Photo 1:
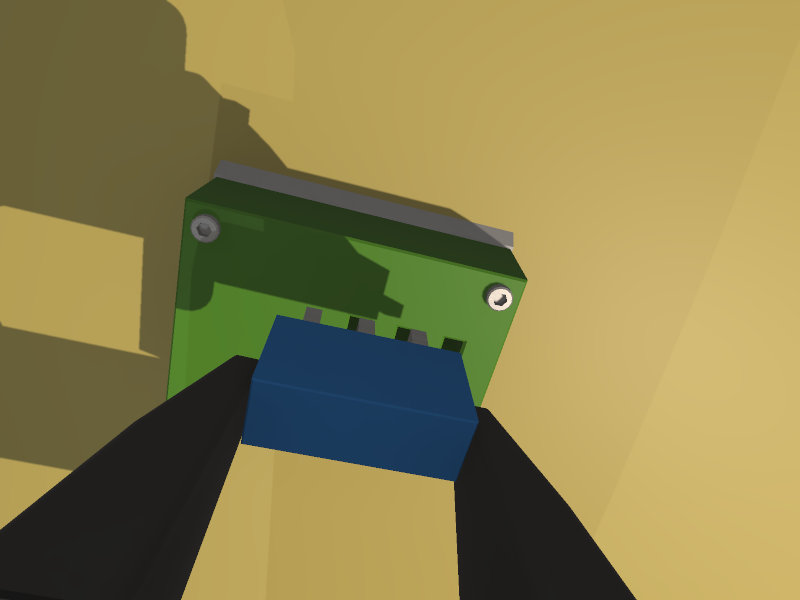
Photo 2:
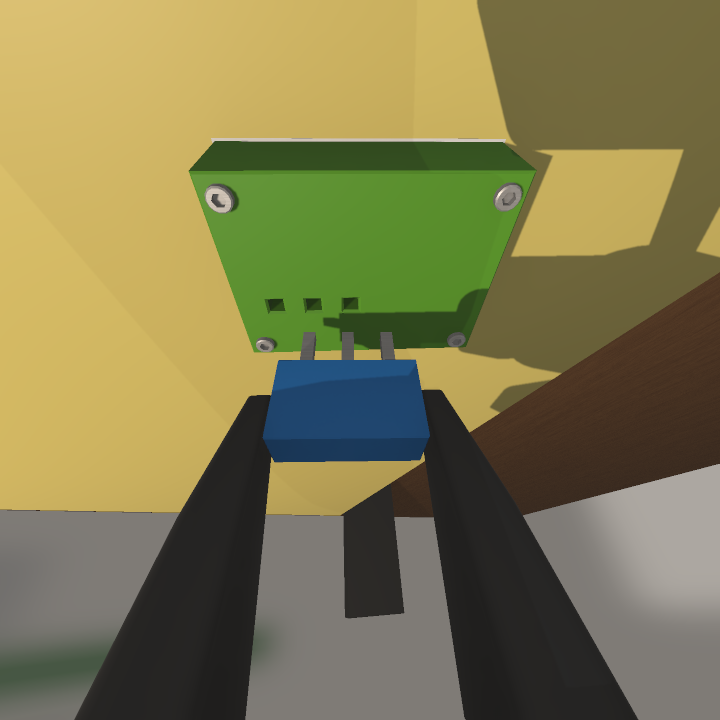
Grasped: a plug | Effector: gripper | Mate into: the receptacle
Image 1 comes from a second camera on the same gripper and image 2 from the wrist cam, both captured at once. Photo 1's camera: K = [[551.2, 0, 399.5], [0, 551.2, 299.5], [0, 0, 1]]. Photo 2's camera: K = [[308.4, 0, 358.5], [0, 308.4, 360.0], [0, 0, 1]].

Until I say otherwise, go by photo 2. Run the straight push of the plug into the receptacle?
No. Shift the plug 11.0 mm left and 4.6 mm towards the camera. Then push it straight in.
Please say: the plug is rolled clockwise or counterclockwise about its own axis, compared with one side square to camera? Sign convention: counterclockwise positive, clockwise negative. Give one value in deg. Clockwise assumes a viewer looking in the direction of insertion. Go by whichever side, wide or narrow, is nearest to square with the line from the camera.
1.0
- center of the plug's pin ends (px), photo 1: [365, 326]
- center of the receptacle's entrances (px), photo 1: [404, 338]
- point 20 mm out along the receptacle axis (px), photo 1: [405, 382]
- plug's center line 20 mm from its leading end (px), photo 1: [362, 373]
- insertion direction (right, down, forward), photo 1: [0.00, -0.41, 0.91]
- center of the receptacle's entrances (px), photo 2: [313, 305]
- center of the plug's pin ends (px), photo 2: [348, 335]
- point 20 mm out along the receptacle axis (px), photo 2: [310, 351]
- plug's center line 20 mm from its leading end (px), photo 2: [347, 387]
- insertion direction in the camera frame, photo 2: [-0.05, -0.76, 0.65]
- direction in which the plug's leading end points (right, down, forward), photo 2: [-0.02, -0.76, 0.65]
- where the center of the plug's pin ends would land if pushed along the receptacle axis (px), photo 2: [347, 317]
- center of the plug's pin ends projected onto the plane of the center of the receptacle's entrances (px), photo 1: [367, 310]
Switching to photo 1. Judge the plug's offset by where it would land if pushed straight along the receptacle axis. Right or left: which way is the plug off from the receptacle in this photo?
It's off to the left.
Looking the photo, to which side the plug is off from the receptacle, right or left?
Left
